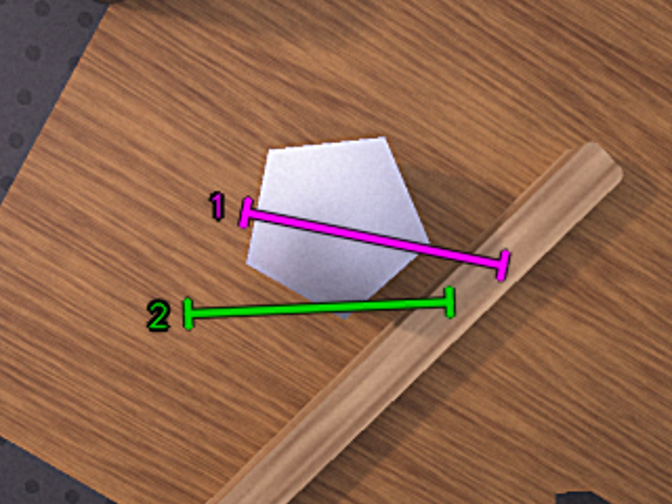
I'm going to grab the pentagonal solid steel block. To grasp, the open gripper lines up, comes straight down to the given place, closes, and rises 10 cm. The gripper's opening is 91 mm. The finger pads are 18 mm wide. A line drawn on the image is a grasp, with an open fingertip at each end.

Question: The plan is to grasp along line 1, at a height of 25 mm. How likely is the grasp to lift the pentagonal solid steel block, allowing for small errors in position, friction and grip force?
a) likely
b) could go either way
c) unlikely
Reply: a
